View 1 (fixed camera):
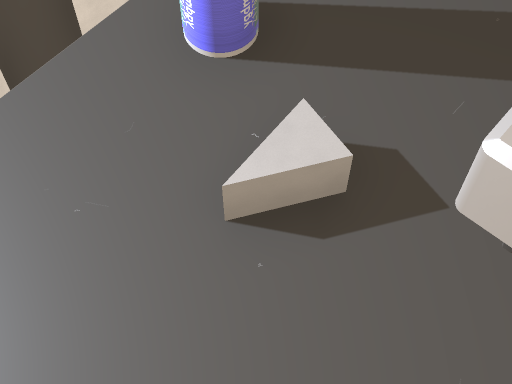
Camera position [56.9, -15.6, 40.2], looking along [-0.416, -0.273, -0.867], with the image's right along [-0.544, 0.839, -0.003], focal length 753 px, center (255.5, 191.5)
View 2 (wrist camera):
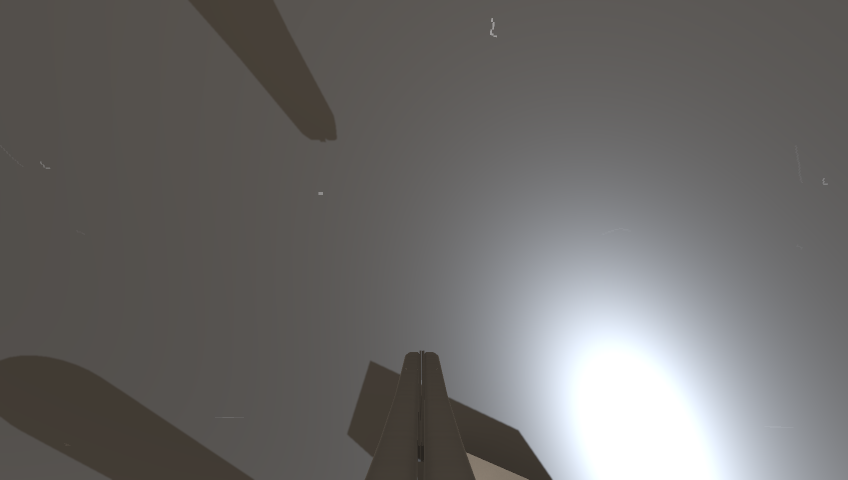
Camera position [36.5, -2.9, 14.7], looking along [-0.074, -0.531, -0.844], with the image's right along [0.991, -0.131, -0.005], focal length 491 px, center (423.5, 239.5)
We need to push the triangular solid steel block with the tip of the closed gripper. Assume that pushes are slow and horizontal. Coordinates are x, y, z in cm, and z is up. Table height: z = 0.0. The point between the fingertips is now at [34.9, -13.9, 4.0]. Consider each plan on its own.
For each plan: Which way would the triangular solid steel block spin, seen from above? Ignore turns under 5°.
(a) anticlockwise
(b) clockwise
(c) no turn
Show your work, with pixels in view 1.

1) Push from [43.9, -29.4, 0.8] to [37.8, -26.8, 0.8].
Center of mass: [292, 164]
Path: [181, 255] to [276, 199]
Looking along the push, its line passes 0.9 cm right of the center of mass.
The fingertip meets that side 72° from head-on, so it slides along it, and the force ends up left of the center of mass.
That turns it clockwise.
Answer: b

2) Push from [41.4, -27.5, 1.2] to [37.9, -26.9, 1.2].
Center of mass: [292, 164]
Path: [231, 235] to [273, 196]
Looking along the push, its line passes 0.3 cm right of the center of mass.
The fingertip meets that side 59° from head-on, so it slides along it, and the force ends up left of the center of mass.
That turns it clockwise.
Answer: b

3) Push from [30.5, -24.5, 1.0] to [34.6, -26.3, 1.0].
Center of mass: [292, 164]
Path: [367, 129] to [310, 163]
The line of the push goes through the center of mass.
That leaves almost no lever to turn it.
Answer: c
